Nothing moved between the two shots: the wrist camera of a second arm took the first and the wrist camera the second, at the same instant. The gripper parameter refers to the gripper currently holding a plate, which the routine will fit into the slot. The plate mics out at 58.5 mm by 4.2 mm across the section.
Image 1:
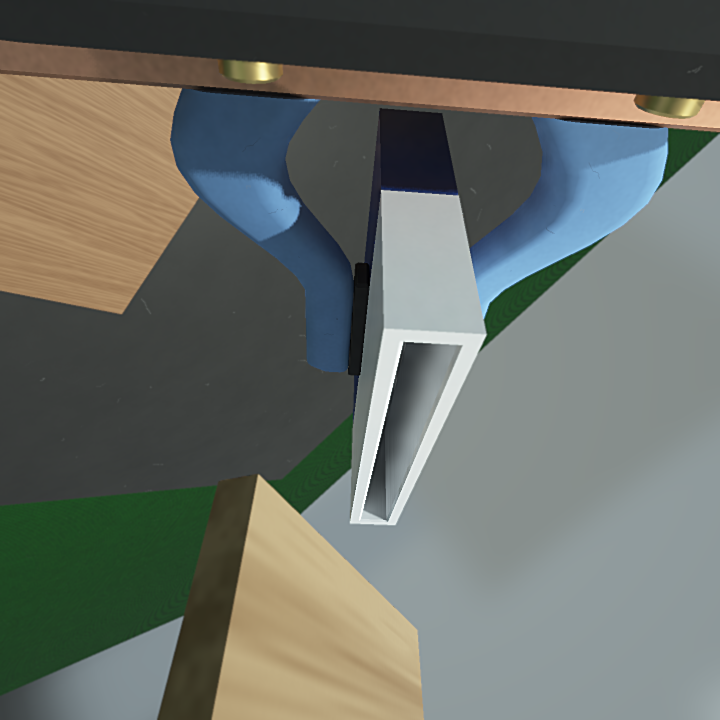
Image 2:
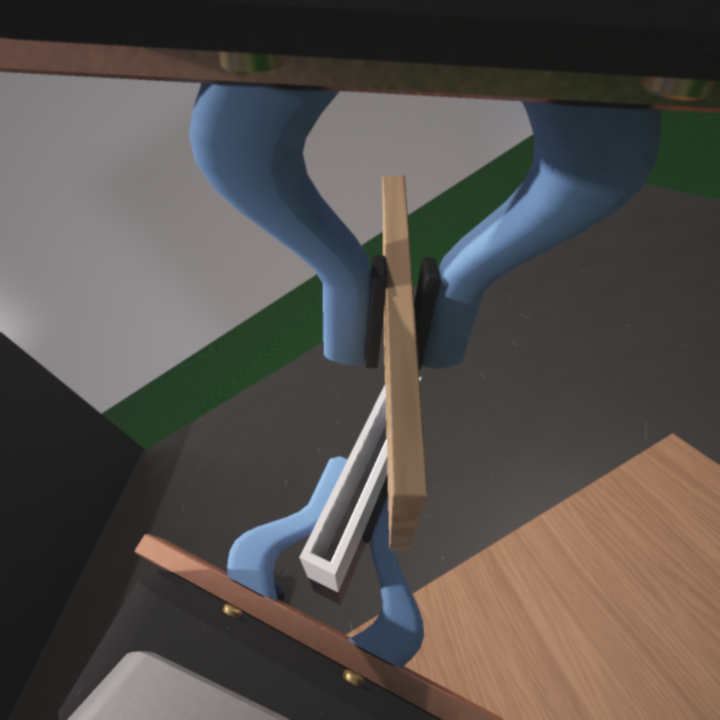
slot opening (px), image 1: (391, 465)
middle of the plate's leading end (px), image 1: (350, 578)
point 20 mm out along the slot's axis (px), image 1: (395, 616)
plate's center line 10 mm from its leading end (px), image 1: (348, 666)
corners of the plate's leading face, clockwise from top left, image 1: (218, 479), (258, 472), (417, 628), (395, 630)
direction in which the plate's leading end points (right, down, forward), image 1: [0.01, -0.72, 0.70]
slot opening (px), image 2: (368, 455)
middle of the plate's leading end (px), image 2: (394, 428)
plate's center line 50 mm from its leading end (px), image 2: (399, 311)
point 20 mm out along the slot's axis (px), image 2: (370, 419)
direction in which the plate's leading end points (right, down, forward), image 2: [0.05, 0.51, 0.86]
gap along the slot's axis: 15 mm
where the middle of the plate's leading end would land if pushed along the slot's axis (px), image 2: (391, 454)
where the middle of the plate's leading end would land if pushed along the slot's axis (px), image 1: (353, 470)
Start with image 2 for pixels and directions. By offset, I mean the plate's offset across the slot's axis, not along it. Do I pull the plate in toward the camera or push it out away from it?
Pull it in toward the camera, 1 mm.
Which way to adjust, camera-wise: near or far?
Near.
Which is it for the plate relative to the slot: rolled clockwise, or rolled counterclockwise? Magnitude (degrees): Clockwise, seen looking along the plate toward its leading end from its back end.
counterclockwise, 23.5°
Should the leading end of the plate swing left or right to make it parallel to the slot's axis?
left
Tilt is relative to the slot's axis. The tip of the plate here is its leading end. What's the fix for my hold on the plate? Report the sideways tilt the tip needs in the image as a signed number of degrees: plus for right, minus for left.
-2.3°
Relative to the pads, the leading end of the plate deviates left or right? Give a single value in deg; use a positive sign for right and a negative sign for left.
5.6
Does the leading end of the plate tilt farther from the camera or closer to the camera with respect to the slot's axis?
farther
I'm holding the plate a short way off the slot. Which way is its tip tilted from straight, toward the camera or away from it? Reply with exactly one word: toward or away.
away
